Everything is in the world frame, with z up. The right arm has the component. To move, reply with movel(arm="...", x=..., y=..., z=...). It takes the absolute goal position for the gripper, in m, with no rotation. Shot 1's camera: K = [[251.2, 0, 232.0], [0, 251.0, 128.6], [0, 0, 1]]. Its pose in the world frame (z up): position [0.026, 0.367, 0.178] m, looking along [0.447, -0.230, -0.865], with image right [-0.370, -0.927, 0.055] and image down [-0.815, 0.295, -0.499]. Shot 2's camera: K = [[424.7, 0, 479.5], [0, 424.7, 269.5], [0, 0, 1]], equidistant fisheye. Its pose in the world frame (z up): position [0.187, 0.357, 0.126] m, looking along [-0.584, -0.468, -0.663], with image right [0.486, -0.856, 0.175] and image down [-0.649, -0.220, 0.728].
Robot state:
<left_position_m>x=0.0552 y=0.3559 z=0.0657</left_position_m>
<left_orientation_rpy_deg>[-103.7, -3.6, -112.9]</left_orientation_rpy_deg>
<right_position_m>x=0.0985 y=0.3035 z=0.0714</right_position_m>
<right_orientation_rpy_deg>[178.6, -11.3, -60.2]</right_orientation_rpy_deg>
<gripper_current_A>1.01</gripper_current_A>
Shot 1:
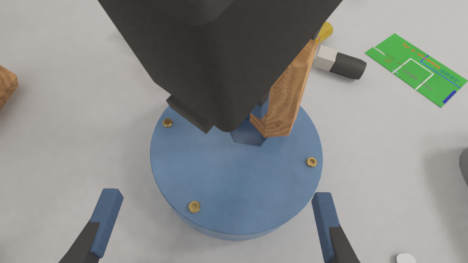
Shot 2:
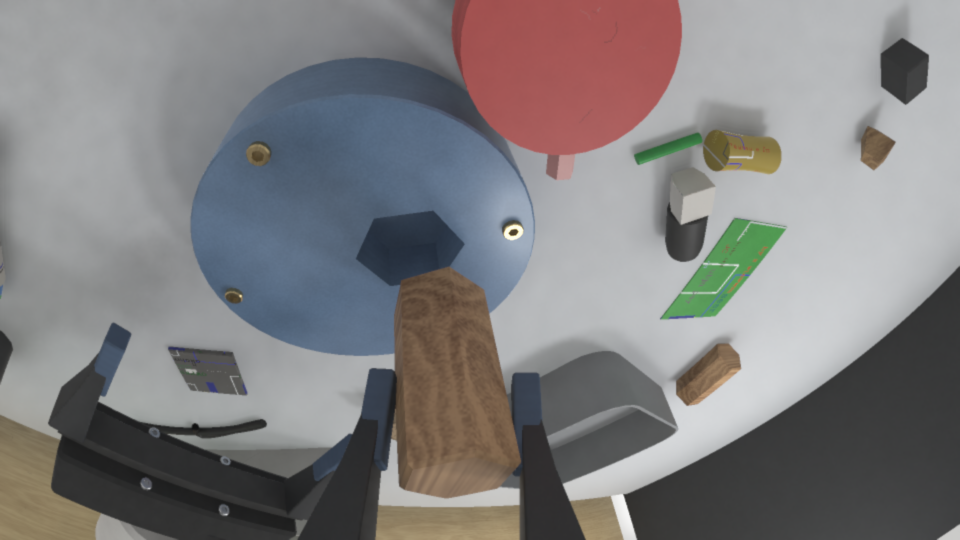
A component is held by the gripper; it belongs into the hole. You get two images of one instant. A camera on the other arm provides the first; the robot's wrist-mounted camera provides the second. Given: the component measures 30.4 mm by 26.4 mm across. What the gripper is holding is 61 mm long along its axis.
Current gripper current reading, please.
1.01 A
